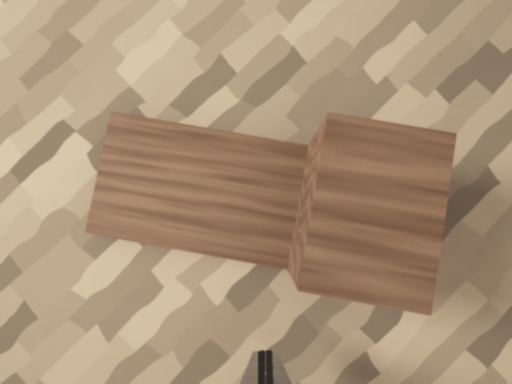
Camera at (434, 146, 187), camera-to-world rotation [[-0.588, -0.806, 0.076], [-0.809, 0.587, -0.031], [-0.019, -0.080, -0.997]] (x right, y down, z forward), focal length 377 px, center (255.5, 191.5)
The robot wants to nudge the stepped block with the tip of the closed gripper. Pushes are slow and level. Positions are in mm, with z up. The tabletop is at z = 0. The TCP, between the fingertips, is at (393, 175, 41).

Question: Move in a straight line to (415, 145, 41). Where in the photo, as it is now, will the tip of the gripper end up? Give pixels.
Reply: (296, 261)

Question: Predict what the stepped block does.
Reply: It slides along with almost no turn.
